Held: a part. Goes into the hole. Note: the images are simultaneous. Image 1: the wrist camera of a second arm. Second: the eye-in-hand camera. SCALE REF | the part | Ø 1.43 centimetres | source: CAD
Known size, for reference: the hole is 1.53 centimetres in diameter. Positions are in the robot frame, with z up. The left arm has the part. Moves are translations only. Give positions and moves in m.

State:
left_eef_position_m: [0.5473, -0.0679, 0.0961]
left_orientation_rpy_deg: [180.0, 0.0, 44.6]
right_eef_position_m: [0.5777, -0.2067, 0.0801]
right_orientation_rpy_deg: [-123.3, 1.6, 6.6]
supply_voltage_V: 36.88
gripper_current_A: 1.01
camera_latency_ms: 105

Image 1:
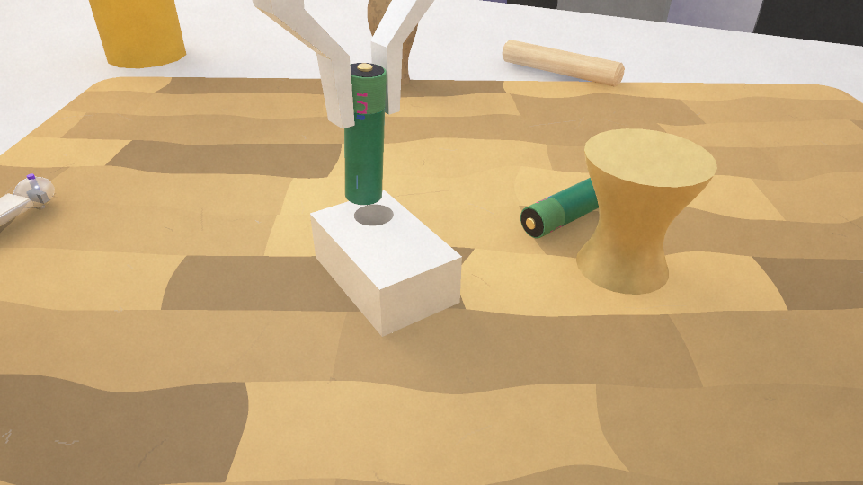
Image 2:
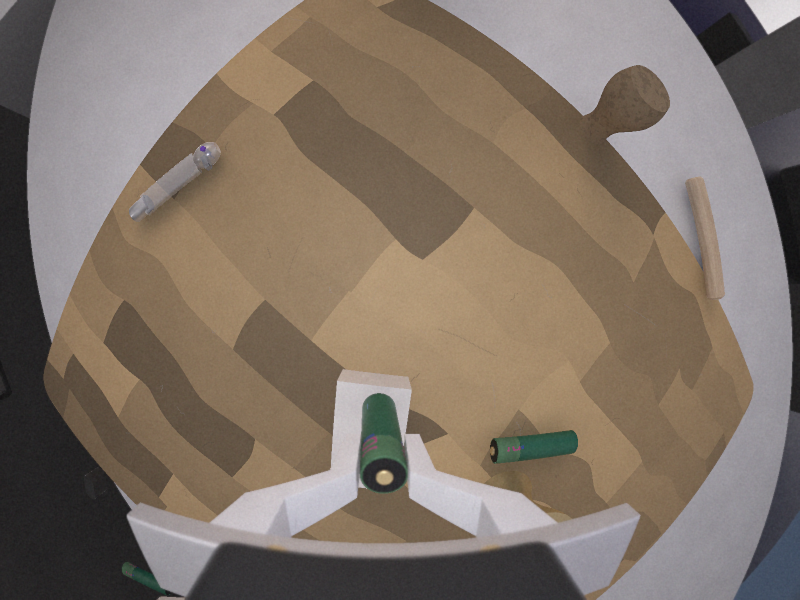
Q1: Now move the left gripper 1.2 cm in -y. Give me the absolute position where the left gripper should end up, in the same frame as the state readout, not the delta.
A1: [0.5473, -0.0799, 0.0961]
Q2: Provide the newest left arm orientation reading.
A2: [180.0, 0.0, 44.6]
